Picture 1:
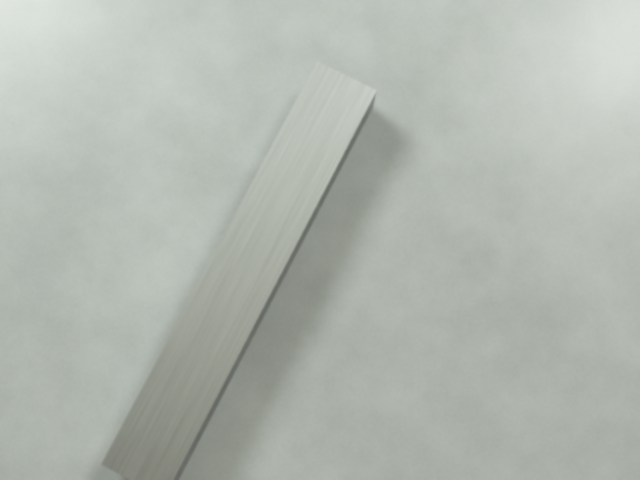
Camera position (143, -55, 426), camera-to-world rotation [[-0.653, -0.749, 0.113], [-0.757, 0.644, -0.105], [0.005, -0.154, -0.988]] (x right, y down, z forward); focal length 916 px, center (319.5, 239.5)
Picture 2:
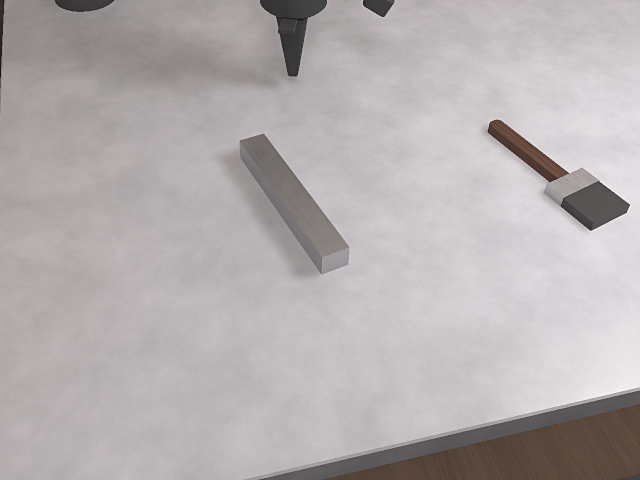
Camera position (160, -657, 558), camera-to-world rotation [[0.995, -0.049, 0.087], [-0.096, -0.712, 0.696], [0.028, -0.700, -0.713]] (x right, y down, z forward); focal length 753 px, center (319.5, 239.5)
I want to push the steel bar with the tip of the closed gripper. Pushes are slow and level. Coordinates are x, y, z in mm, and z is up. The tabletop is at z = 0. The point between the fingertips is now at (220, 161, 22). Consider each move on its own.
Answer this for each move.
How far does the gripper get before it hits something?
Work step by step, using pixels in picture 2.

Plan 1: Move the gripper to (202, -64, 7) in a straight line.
Path of the gripper's tip: (293, 74) to (291, 204)
Height above the table: 22 mm to 7 mm
After 169 mm, a finger hits the steel bar at (284, 160).
Answer: About 169 mm

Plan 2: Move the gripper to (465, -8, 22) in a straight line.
Path of the gripper's tip: (293, 74) to (518, 150)
Height above the table: 22 mm to 22 mm
Nothing is in the way.
Answer: All the way

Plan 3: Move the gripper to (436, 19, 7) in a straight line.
Path of the gripper's tip: (293, 74) to (485, 147)
Height above the table: 22 mm to 7 mm
Nothing is in the way.
Answer: All the way

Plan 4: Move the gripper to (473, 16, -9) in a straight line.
Path of the gripper's tip: (293, 74) to (513, 157)
Height above the table: 22 mm to -9 mm
After 211 mm, a finger hits the table at (454, 133).
Answer: About 211 mm

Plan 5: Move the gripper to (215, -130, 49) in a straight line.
Path of the gripper's tip: (293, 74) to (310, 217)
Height above the table: 22 mm to 49 mm
Nothing is in the way.
Answer: All the way
